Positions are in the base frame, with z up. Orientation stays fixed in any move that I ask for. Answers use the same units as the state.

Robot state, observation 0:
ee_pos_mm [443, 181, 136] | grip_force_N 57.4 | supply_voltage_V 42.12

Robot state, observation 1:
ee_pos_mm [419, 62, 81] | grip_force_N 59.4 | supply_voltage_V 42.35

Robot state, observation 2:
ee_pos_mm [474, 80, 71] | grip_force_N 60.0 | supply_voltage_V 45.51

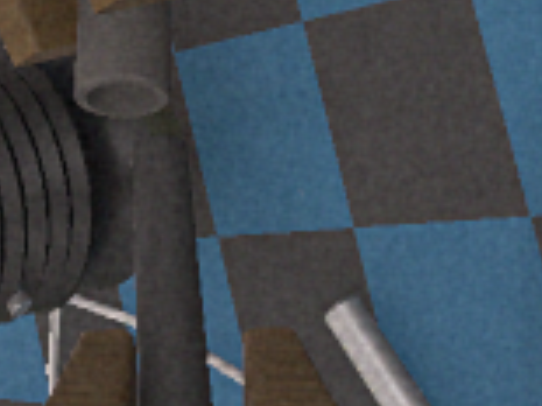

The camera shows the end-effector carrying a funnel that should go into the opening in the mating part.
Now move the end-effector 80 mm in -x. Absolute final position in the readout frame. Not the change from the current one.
[394, 80, 71]
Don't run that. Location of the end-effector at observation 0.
[443, 181, 136]
